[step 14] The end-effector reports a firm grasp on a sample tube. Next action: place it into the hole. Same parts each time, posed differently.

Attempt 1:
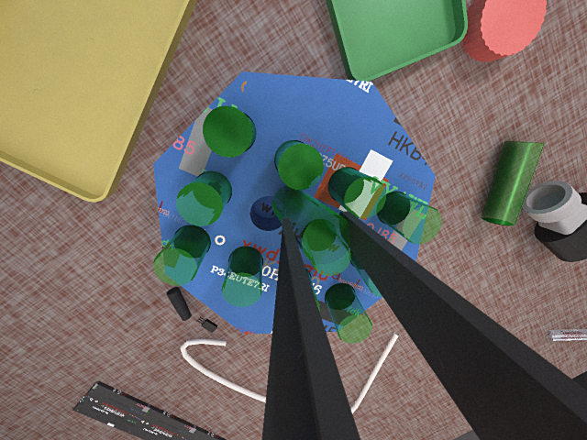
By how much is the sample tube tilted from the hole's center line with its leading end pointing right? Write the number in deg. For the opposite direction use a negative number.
-10
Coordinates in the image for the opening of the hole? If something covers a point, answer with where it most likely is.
(268, 213)
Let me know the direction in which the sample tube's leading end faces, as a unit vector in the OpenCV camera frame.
[-0.26, -0.31, 0.91]

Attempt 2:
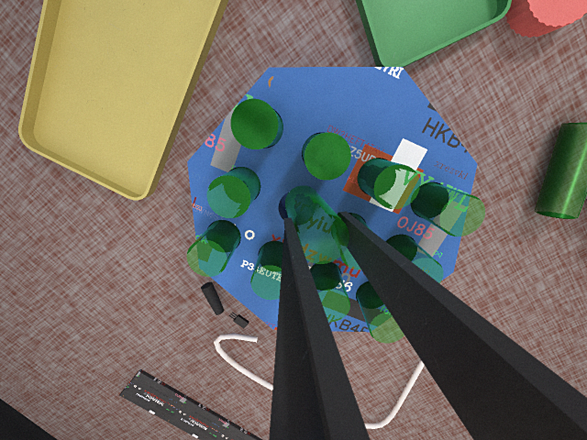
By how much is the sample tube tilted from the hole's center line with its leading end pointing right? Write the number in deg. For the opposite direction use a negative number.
-7
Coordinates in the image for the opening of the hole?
(296, 208)
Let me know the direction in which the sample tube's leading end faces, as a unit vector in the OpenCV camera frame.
[-0.09, -0.31, 0.95]

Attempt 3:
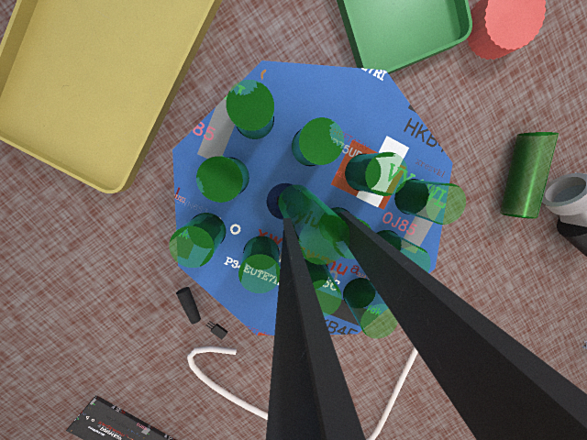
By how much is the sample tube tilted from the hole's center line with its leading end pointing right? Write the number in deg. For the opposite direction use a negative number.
-6
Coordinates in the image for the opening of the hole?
(285, 201)
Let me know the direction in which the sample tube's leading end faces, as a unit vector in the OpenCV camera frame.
[-0.18, -0.33, 0.93]
